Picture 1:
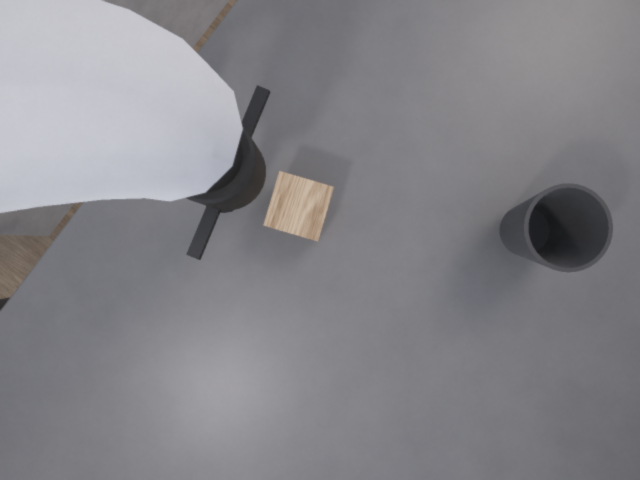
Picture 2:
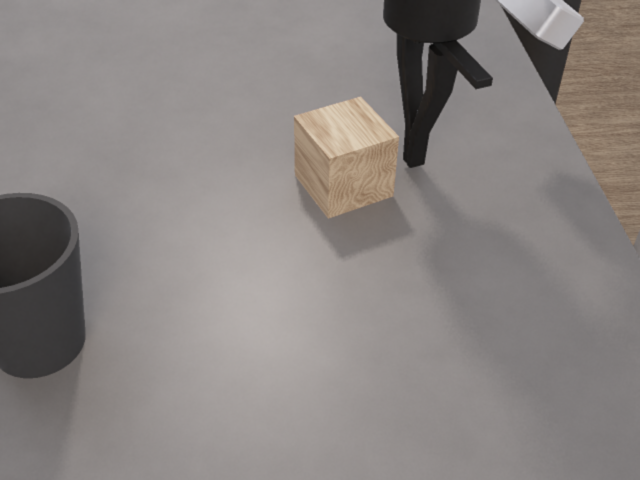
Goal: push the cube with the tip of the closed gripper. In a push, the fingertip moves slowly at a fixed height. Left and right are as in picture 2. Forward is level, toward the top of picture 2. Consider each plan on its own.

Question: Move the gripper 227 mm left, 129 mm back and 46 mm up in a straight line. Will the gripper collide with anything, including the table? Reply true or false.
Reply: true

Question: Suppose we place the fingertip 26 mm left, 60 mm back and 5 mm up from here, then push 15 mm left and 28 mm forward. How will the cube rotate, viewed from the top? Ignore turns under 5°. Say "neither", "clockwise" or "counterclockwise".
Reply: neither

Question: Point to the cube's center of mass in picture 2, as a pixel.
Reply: (344, 156)

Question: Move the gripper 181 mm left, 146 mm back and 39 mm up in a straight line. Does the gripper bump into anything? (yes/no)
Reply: yes

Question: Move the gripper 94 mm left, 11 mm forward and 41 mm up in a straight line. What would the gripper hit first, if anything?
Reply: The cube
